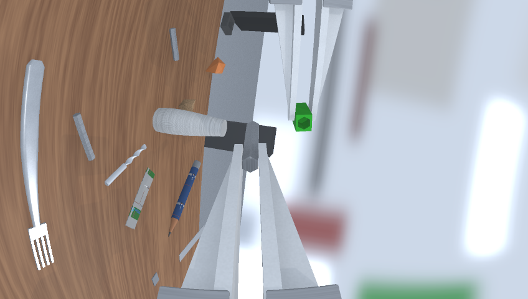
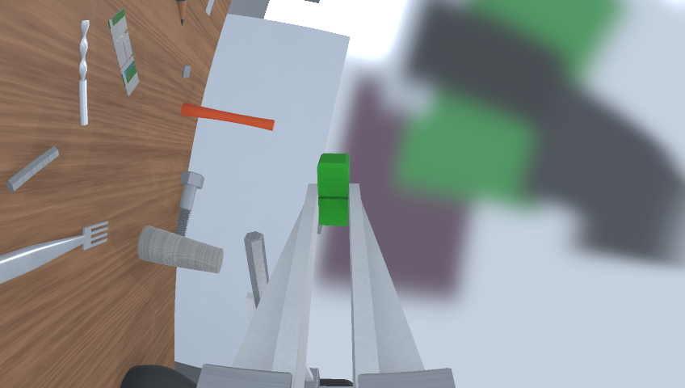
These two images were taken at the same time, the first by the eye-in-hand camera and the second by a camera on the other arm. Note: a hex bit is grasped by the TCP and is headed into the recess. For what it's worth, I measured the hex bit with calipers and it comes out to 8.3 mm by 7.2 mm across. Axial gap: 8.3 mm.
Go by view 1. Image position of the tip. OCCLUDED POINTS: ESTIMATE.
(252, 126)

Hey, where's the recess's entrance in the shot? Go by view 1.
(304, 123)

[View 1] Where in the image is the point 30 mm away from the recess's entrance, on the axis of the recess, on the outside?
(313, 146)

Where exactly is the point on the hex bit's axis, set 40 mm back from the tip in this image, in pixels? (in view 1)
(250, 159)

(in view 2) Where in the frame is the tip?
(253, 235)

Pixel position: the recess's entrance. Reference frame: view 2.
(334, 217)

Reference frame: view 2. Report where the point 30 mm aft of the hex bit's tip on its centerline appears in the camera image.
(261, 292)

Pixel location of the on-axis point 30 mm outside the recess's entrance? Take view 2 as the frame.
(335, 276)

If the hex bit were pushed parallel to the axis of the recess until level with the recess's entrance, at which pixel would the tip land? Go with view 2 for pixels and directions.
(250, 218)

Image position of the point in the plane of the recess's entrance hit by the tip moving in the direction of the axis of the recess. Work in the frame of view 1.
(253, 121)

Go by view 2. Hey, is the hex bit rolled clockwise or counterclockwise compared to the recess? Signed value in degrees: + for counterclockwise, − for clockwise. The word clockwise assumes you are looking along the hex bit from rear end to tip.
-2

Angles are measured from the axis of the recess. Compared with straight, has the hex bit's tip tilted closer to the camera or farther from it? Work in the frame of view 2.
Farther from the camera.

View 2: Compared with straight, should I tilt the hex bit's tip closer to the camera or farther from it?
Closer to the camera.

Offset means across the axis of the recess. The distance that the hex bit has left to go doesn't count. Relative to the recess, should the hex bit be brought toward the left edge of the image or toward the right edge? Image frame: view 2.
It should be brought toward the right edge.

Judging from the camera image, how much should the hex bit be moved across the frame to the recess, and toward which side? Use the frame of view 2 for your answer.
32.2 mm toward the right
